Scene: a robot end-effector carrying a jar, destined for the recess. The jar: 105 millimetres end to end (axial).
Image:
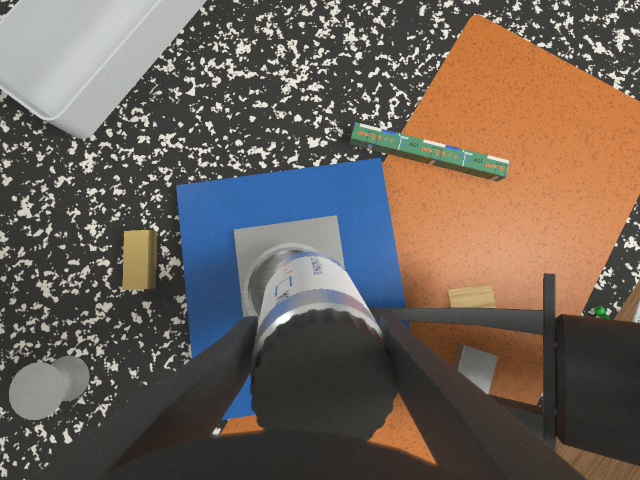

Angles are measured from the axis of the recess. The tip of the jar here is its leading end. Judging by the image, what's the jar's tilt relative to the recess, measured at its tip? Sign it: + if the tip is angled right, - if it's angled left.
-6°
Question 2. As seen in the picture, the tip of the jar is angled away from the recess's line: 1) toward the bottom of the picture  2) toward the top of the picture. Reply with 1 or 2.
2
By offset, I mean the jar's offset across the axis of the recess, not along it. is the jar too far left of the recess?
no
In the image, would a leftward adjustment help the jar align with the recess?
Yes
